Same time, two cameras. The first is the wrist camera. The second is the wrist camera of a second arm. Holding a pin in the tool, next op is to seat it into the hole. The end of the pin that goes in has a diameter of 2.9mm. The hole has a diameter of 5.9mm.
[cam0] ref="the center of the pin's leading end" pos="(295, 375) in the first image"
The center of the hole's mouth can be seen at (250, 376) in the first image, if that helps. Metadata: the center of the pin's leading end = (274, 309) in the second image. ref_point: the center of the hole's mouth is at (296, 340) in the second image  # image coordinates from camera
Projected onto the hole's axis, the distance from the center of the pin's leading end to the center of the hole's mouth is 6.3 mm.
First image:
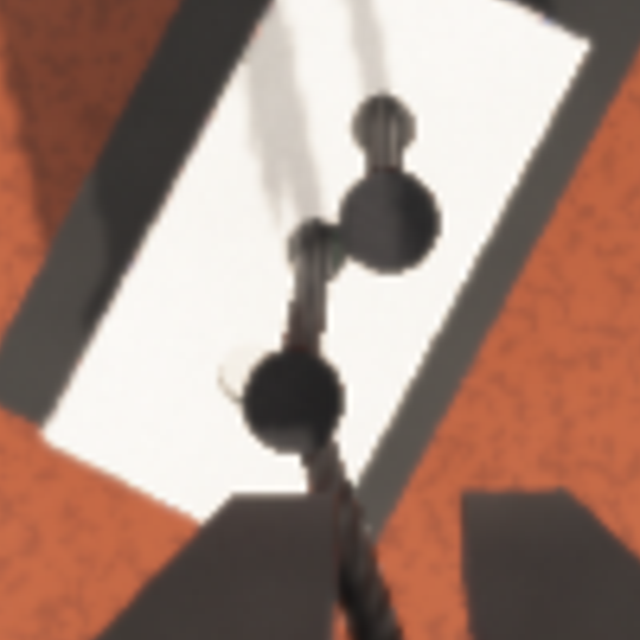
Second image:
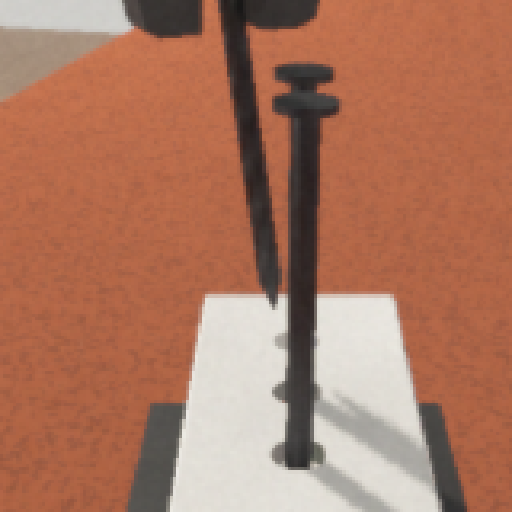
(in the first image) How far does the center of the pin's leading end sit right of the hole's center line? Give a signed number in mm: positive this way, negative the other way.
3.8
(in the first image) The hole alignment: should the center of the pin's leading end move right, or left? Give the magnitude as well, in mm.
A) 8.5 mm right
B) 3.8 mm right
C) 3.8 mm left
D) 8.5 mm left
C
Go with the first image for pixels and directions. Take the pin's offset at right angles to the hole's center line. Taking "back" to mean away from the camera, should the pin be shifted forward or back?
back
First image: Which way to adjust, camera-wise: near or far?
Far.
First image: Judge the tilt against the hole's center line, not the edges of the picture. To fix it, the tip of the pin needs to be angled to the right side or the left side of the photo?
It needs to be angled to the right side.
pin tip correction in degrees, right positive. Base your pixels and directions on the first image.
9
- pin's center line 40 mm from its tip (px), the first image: (366, 607)
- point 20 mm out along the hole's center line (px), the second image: (299, 194)
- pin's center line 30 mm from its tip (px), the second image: (241, 77)
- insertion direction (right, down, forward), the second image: [-0.04, 0.95, 0.30]
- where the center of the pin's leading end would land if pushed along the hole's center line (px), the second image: (274, 355)
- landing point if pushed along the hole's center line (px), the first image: (299, 352)
